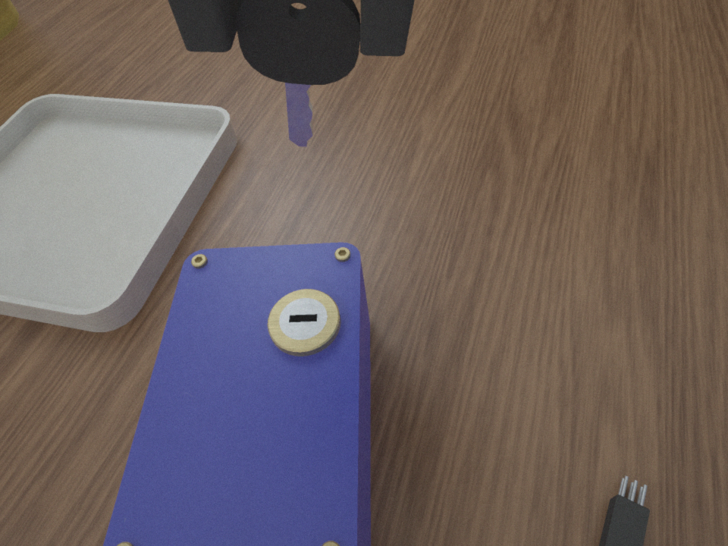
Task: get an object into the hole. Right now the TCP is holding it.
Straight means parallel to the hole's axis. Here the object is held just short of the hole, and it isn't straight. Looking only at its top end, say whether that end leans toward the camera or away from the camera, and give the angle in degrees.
Toward the camera, 18.9°
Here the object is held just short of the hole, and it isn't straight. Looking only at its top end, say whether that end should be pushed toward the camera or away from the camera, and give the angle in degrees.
Away from the camera, 18.9°
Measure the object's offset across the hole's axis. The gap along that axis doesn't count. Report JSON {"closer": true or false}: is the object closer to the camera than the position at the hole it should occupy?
{"closer": false}
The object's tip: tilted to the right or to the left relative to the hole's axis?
left
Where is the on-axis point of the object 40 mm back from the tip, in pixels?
(299, 33)
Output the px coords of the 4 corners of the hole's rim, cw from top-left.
(289, 315), (317, 314), (316, 321), (288, 322)
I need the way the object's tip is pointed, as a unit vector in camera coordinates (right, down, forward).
[-0.10, 0.33, 0.94]
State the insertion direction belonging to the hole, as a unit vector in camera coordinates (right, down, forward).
[0.08, 0.59, 0.81]
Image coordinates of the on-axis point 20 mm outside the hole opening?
(288, 276)
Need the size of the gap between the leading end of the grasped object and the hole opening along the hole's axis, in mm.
25 mm
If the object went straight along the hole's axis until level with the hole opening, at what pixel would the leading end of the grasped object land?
(316, 204)
